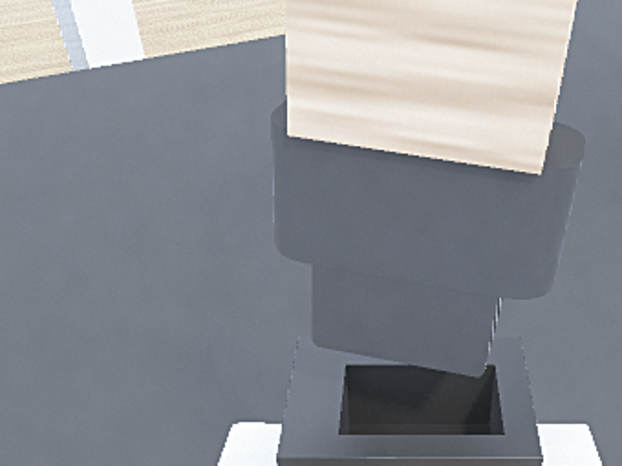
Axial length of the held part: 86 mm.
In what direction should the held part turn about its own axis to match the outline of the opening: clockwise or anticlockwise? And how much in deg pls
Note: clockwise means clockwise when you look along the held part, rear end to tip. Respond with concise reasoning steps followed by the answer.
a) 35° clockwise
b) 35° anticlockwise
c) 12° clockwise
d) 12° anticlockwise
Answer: Across its tip, its midline runs from (333, 317) to (487, 345)
Matched to the opening, that would run from (330, 326) to (487, 336)
So it's rolled about 12° clockwise
Final answer: d
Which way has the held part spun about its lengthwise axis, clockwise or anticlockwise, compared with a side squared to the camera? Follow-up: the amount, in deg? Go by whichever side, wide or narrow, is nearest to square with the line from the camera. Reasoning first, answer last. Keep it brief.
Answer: Across its tip, its midline runs from (333, 317) to (487, 345)
Square to the camera, that would run from (330, 324) to (487, 338)
So it's rolled about 9° clockwise
Final answer: Clockwise, 9°
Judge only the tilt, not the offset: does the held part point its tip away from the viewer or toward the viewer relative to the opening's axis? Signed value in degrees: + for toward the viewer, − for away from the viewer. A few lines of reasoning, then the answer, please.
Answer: Tip at (409, 331)
30 mm back along its center line: (428, 135)
If it were straight, that would be at (409, 137)
The difference has a component of 2.9 px away from the viewer
At about 2.95 px/mm, that's 2.9 / 2.95 = 1.0 mm
Its rear end leans asin(1.0 / 30) = 2° that way, so its tip points toward the viewer
Final answer: +2
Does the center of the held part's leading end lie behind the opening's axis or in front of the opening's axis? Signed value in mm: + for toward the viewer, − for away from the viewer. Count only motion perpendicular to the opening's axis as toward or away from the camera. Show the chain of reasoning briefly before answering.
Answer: Tip at (409, 331), opening at (420, 397)
Gap along the axis ≈ 12.5 mm
Pushed straight in, it lands at (409, 394)
Its miss has a component of 3.3 px away from the viewer
Scale that way ≈ 3.82 px/mm
Offset = 3.3 / 3.82 = 0.9 mm
Final answer: -0.9
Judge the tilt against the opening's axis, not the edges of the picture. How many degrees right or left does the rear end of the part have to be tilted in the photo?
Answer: 5° left.
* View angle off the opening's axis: 51°
